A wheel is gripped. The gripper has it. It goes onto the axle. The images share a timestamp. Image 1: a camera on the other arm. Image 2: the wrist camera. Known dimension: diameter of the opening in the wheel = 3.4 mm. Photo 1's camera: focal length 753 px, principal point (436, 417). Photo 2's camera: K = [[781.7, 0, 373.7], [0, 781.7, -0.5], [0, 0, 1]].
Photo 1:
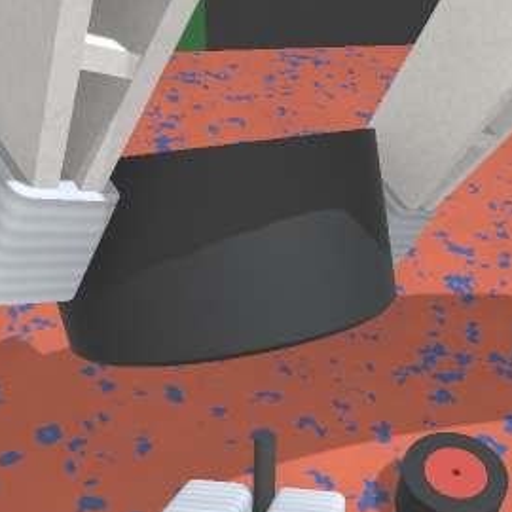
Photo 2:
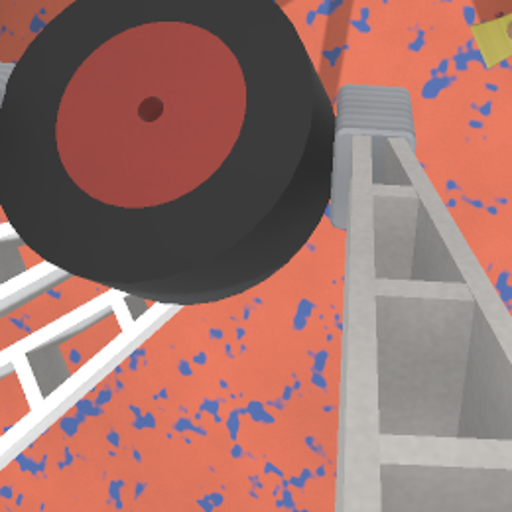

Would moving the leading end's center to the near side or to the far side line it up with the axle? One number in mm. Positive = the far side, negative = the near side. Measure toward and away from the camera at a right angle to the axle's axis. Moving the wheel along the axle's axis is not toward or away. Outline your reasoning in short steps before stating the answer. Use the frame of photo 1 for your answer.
Leading end at (241, 319), axle at (265, 435)
Gap along the axis ≈ 16.3 mm
Pushed straight on, it lands at (239, 432)
Its miss has a component of 2.6 px to the far side
Scale that way ≈ 2.61 px/mm
Offset = 2.6 / 2.61 = 1.0 mm
=> -1.0
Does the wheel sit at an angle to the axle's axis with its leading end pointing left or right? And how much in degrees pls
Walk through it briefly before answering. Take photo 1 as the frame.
Leading end at (241, 319)
20 mm back along its center line: (208, 162)
If it were straight, that would be at (243, 161)
The difference has a component of 35.4 px left
At about 8.37 px/mm, that's 35.4 / 8.37 = 4.2 mm
Its back end leans asin(4.2 / 20) = 12° that way, so its leading end points right
=> right, 12 degrees
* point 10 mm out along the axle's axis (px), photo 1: (267, 367)
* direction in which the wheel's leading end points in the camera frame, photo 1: [0.11, 0.93, 0.36]
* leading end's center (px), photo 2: (203, 157)
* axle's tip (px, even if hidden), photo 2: (230, 188)
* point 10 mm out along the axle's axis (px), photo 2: (220, 183)
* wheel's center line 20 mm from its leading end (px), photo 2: (155, 113)
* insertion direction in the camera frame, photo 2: [-0.02, 0.31, 0.95]
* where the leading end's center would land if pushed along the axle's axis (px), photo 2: (221, 169)
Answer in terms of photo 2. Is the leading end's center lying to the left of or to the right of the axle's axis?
left
